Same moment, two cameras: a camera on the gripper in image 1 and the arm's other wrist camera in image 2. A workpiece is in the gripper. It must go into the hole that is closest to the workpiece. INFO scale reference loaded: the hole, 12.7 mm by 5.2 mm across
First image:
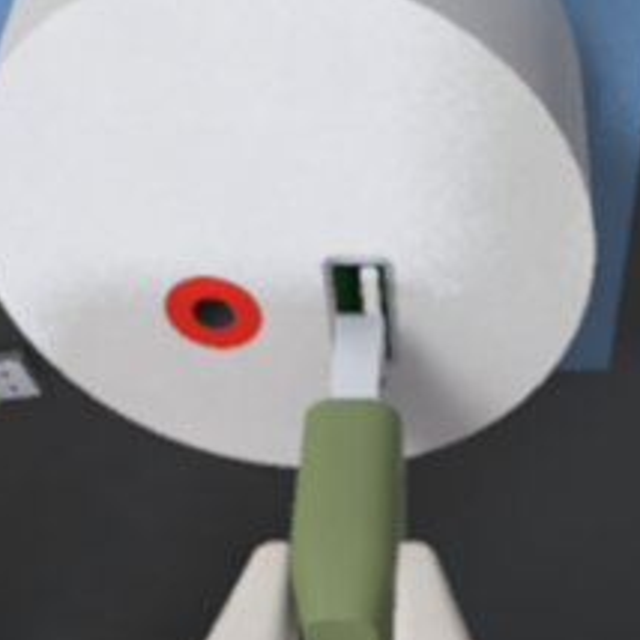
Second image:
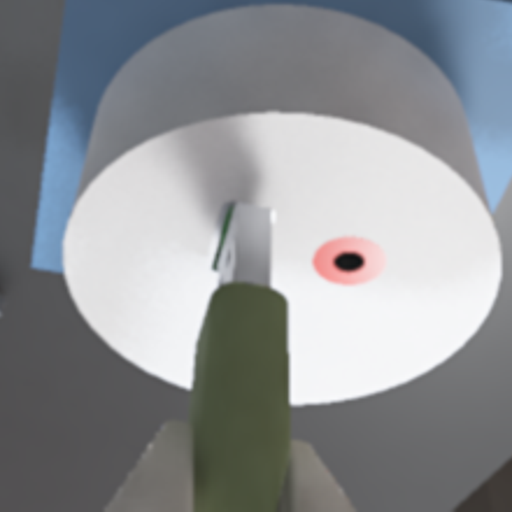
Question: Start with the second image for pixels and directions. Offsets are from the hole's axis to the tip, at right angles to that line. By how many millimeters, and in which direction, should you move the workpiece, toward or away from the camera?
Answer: 4 mm away from the camera

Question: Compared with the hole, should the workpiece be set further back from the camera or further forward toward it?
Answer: Further back

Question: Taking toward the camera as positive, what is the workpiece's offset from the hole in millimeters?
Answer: 4 mm

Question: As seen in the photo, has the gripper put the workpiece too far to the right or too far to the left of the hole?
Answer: It has put it too far to the right.
